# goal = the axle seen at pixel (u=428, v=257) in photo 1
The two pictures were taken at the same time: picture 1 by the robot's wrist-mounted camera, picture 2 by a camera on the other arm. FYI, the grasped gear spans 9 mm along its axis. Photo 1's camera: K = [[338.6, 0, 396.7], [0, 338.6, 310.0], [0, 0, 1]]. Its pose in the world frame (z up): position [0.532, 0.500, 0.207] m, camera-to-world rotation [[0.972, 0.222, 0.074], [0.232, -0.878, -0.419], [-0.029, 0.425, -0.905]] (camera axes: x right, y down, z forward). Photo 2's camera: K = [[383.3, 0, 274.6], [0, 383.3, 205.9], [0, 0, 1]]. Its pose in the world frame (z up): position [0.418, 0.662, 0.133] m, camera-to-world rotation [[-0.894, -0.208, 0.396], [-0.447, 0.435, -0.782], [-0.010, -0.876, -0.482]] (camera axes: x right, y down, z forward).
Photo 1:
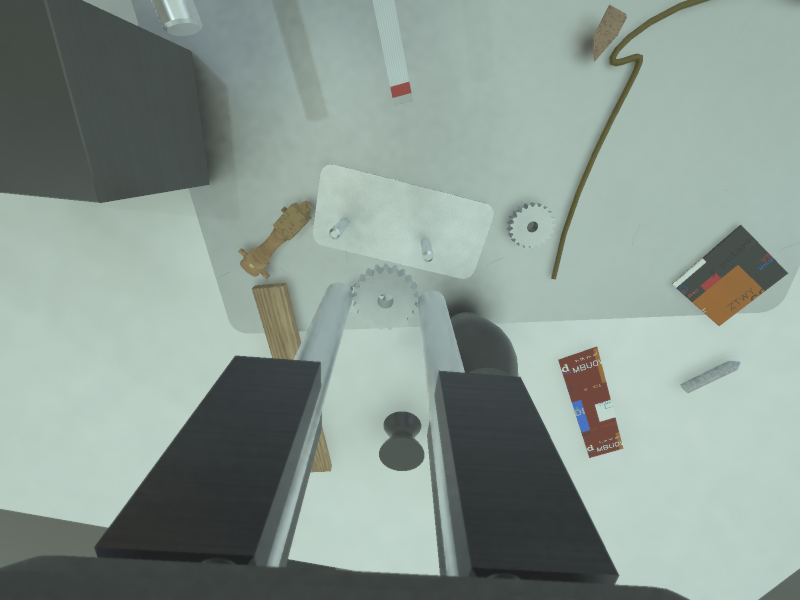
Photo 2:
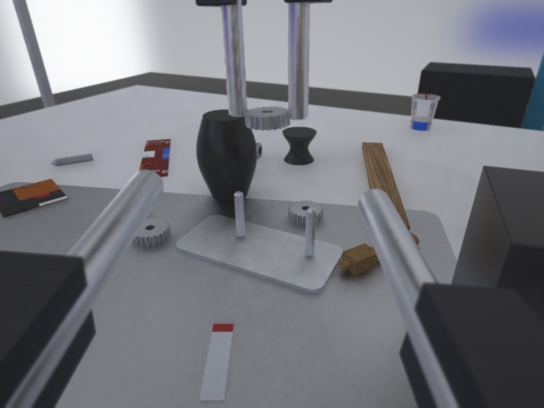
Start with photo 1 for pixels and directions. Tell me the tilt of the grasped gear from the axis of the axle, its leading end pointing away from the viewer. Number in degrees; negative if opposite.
-1

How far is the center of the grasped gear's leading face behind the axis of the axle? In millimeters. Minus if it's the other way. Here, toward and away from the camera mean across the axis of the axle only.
2.2

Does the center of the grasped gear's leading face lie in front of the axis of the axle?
No

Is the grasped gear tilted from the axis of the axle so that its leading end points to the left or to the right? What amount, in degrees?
2 degrees left
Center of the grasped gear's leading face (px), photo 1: (385, 293)
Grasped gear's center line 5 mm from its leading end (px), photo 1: (385, 298)
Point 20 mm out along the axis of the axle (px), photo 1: (430, 267)
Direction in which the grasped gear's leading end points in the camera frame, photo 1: [0.00, -0.44, 0.90]
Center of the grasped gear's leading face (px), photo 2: (267, 124)
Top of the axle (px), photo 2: (238, 192)
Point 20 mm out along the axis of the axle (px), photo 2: (236, 167)
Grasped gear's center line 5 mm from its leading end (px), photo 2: (267, 116)
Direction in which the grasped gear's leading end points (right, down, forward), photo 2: [0.03, 0.89, 0.46]
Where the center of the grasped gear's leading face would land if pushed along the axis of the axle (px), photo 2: (269, 193)
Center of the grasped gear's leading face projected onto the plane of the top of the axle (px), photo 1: (390, 261)
